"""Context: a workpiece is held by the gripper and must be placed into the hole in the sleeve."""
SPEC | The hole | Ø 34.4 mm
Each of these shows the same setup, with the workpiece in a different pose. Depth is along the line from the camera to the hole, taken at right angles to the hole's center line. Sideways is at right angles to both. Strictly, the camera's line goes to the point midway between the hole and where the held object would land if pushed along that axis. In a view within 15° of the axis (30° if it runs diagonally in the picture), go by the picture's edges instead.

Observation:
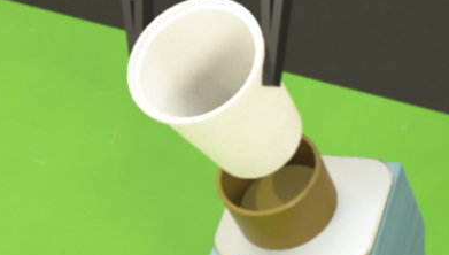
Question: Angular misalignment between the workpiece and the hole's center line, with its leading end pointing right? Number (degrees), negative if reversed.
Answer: 7
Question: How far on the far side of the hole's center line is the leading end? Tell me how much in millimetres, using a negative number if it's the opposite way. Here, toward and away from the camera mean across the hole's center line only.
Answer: 3.6
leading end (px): (257, 135)
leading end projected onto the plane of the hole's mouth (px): (270, 160)
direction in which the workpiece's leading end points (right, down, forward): [0.23, 0.37, 0.90]

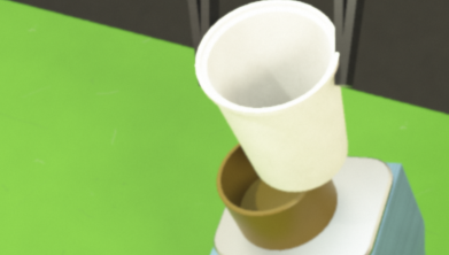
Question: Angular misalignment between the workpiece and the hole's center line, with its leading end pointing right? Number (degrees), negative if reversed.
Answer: -5
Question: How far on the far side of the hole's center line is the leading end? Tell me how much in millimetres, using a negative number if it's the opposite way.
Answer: -10.0
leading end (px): (300, 152)
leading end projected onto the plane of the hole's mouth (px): (311, 173)
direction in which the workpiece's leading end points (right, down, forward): [0.08, 0.51, 0.85]
